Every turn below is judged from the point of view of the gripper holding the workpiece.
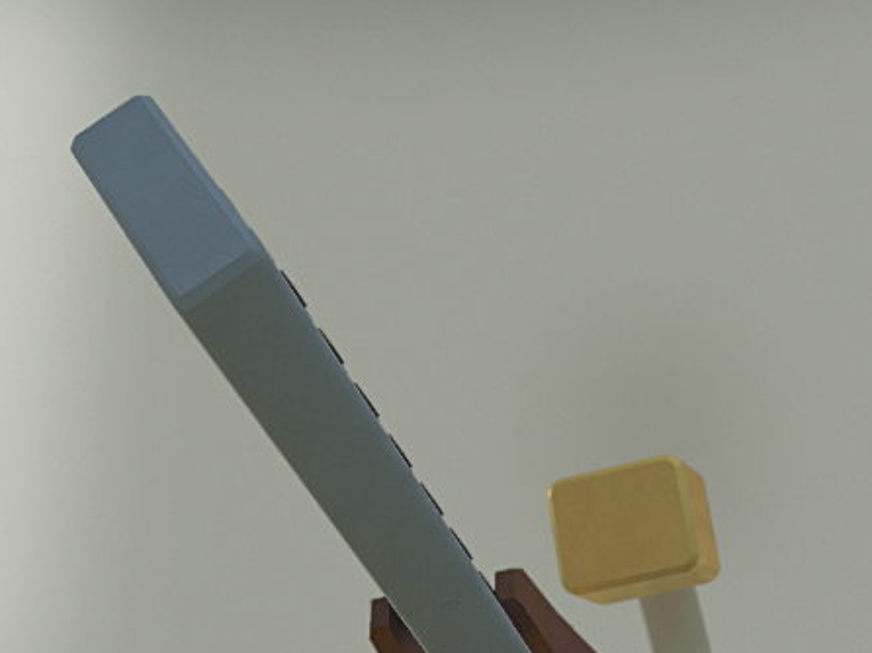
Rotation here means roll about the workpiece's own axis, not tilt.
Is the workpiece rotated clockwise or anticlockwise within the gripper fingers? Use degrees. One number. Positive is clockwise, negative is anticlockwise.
29

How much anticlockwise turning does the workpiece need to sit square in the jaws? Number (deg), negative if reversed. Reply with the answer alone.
29

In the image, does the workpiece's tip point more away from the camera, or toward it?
Toward
